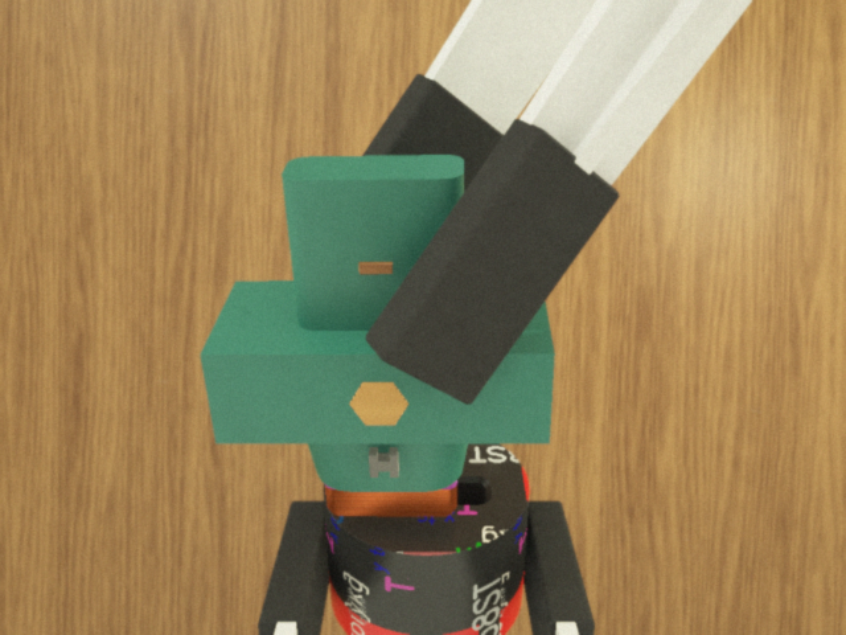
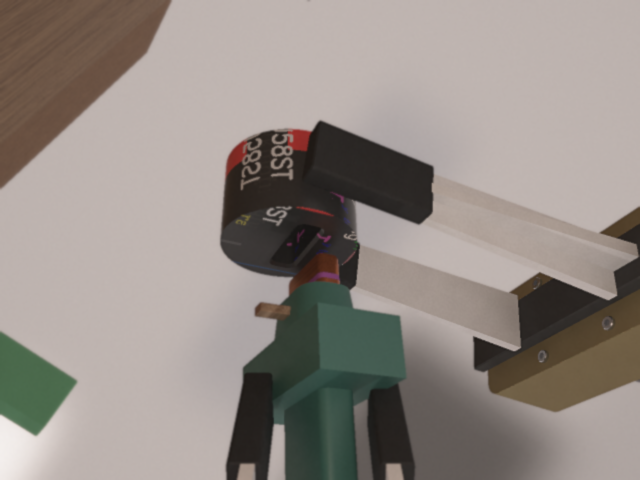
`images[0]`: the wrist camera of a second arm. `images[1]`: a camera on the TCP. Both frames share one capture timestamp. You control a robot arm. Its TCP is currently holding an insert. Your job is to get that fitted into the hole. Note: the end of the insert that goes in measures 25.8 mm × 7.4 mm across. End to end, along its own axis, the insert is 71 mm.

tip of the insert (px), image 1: (392, 504)
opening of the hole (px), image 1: (424, 490)
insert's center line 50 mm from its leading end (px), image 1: (380, 283)
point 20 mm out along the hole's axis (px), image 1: (424, 410)
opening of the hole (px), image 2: (295, 247)
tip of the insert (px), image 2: (312, 270)
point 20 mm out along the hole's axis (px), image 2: (295, 303)
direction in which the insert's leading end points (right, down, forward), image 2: [-0.04, -0.87, 0.49]
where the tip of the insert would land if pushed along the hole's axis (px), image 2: (312, 261)
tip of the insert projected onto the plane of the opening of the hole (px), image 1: (393, 517)
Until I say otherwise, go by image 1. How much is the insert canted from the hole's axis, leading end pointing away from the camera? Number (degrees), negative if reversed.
2
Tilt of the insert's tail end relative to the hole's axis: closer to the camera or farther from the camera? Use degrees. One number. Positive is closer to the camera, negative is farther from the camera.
2
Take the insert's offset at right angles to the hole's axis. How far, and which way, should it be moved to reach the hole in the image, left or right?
6.6 mm right
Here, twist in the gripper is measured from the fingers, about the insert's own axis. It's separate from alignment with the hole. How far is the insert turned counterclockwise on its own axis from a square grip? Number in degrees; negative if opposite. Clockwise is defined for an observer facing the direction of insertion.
-26
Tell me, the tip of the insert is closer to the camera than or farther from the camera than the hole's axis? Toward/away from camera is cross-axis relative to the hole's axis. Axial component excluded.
closer
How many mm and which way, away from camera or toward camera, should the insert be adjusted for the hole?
8.4 mm away from the camera.
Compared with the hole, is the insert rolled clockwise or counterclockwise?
clockwise
